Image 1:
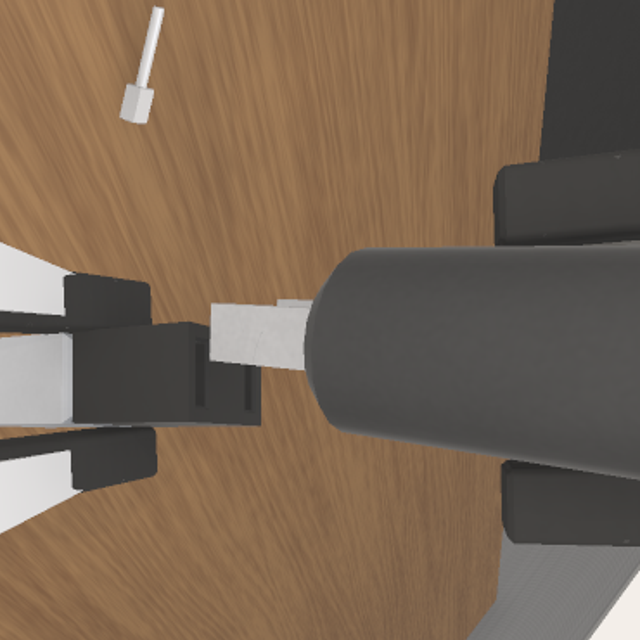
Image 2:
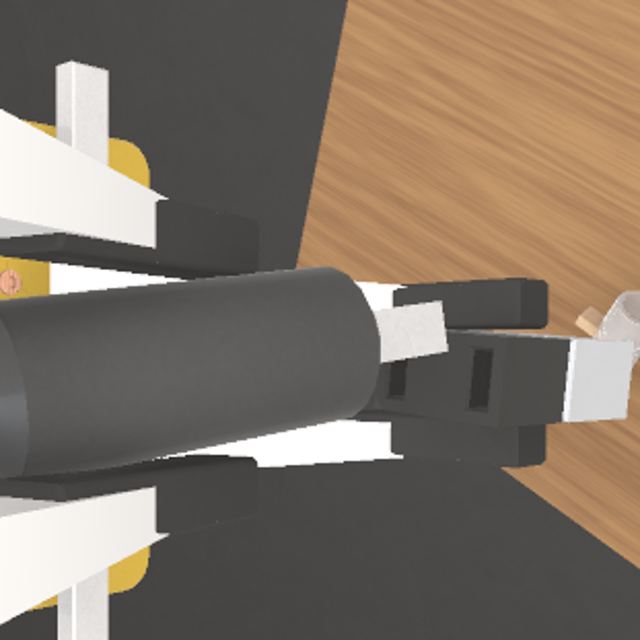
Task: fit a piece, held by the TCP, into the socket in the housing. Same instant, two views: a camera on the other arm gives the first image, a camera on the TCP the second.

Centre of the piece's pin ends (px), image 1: [246, 328]
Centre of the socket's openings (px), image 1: [227, 377]
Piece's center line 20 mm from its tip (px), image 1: [409, 339]
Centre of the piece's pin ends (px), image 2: [406, 331]
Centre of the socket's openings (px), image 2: [436, 374]
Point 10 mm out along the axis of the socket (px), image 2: [390, 374]
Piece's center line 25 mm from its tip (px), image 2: [251, 355]
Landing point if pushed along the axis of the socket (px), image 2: [423, 331]
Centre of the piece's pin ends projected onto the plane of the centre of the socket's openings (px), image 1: [217, 330]
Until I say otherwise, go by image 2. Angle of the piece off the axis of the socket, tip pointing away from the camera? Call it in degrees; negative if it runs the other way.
-11
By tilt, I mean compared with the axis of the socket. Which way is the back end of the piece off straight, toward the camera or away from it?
Away from the camera, by 11°.
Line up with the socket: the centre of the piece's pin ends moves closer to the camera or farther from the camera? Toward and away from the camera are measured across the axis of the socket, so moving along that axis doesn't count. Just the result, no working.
Closer
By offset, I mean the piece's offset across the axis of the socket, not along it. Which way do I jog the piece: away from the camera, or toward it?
toward
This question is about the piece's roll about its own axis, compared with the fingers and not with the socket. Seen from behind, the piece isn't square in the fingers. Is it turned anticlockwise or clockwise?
anticlockwise
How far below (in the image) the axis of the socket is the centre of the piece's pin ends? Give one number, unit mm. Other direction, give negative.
-6
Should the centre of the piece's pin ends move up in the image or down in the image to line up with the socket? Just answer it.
Down
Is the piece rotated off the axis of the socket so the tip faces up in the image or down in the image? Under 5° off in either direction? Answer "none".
Up
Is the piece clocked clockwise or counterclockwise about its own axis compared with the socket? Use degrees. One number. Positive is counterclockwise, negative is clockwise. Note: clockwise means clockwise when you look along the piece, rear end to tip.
10
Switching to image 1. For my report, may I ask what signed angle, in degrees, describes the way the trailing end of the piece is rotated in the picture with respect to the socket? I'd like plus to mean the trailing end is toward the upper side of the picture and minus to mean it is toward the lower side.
-7°
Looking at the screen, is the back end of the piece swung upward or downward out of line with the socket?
downward
